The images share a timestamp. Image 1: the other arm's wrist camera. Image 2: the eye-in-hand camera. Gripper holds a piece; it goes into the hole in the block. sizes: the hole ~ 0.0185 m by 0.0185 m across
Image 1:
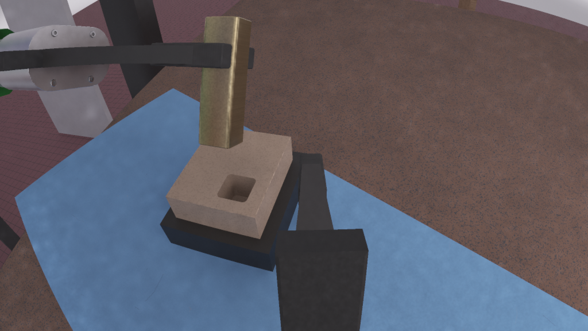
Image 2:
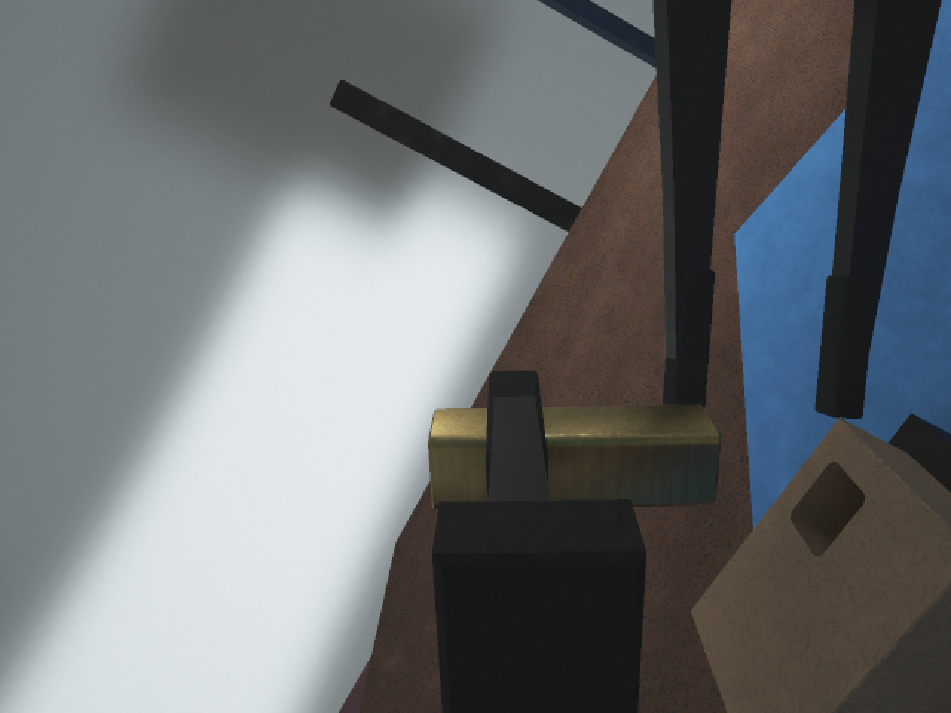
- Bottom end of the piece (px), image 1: [221, 143]
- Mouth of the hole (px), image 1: [236, 187]
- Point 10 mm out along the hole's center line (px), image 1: [233, 175]
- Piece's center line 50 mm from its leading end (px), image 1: [226, 43]
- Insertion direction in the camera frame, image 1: [0.05, 0.71, 0.71]
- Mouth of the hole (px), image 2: [825, 507]
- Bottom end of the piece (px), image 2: [708, 453]
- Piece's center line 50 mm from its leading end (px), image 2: [486, 457]
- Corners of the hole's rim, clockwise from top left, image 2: [833, 458], [868, 498], [817, 560], [787, 516]
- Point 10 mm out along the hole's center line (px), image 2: [789, 490]
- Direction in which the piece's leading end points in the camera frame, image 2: [1.00, -0.02, -0.04]
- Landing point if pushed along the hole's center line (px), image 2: [829, 514]
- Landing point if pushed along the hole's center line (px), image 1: [232, 186]
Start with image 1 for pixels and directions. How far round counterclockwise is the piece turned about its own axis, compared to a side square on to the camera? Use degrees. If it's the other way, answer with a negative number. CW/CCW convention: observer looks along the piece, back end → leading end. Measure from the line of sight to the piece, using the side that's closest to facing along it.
-27.0
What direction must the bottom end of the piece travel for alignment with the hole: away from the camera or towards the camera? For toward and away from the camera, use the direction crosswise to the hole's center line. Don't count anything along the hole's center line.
Towards
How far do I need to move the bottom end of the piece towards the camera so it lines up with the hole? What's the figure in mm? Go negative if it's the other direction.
2
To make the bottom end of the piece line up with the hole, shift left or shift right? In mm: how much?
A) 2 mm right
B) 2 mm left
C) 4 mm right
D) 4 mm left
A
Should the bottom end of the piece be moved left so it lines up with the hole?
No
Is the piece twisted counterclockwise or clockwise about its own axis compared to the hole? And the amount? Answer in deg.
0.0 deg
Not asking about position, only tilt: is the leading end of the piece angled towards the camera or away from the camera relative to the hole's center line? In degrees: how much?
Towards, 24.9 deg
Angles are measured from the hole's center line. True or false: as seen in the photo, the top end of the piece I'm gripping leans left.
False
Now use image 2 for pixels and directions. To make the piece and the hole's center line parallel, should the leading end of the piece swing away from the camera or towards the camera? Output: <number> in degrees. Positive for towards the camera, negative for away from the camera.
-9.5
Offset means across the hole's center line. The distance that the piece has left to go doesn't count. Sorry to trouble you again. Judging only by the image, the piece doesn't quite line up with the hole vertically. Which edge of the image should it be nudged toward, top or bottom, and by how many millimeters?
Top, 1 mm
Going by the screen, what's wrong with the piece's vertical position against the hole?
It's low
